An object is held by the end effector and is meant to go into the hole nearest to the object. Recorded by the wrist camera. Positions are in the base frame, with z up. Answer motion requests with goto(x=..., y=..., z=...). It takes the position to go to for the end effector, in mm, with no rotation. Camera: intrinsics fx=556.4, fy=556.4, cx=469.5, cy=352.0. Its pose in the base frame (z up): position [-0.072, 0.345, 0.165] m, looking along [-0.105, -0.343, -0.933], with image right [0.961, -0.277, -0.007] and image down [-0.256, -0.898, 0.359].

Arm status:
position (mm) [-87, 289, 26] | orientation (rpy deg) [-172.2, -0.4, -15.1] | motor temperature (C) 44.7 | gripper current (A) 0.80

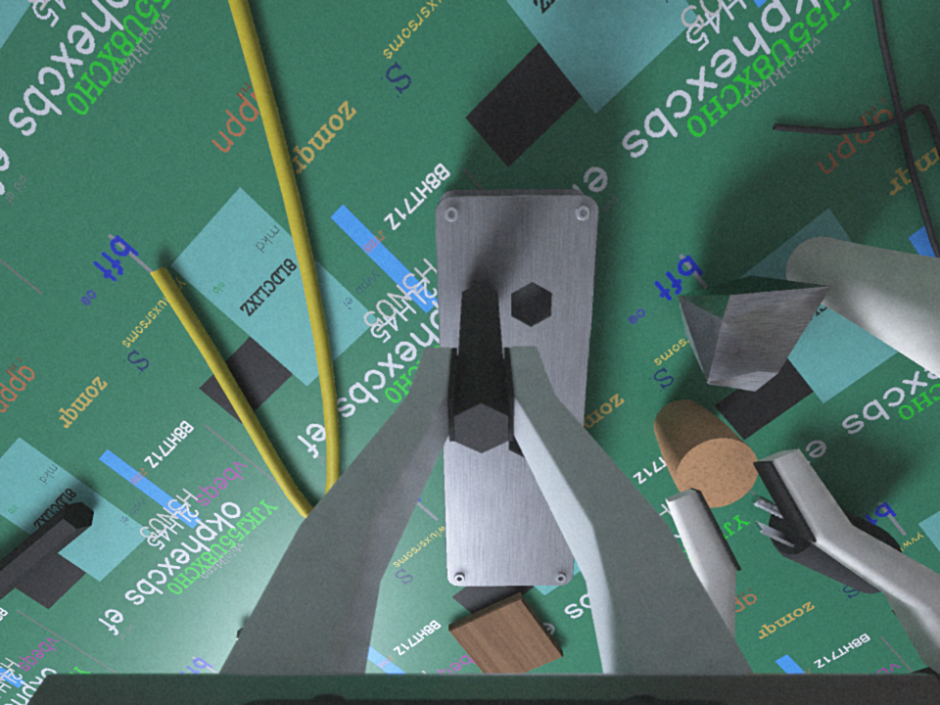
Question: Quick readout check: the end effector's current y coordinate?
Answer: 289 mm
